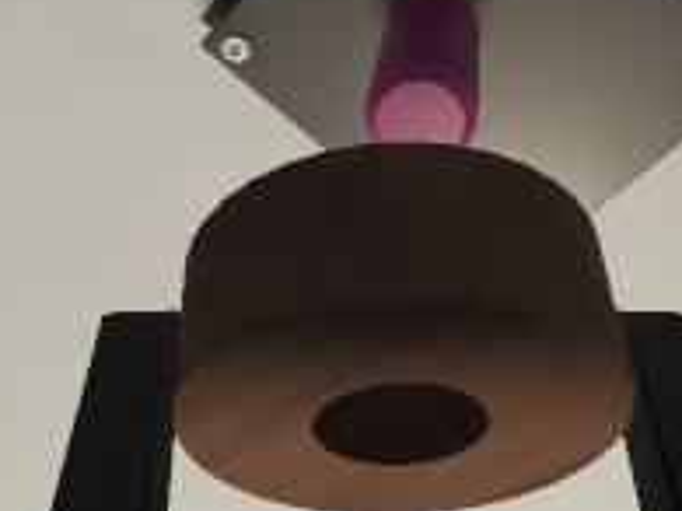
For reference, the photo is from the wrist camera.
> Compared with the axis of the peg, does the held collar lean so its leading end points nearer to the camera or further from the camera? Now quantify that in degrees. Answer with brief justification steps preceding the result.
If it were straight, the held collar would be seen about 36° from end-on
It's seen about 55° from end-on
Its tail end leans 55 - 36 = 19° further from the camera, so its leading end points nearer to the camera
Answer: 19 degrees nearer

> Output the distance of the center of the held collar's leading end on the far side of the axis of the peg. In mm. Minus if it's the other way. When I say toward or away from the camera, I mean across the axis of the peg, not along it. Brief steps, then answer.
Leading end at [389, 280], peg at [419, 122]
Gap along the axis ≈ 44.9 mm
Pushed straight on, it lands at [415, 109]
Its miss has a component of 12.2 px nearer to the camera
Scale that way ≈ 5.98 px/mm
Offset = 12.2 / 5.98 = 2.0 mm
Answer: -2.0

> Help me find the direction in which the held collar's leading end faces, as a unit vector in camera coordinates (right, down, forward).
[0.00, -0.78, 0.62]

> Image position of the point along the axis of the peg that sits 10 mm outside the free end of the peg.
[415, 152]
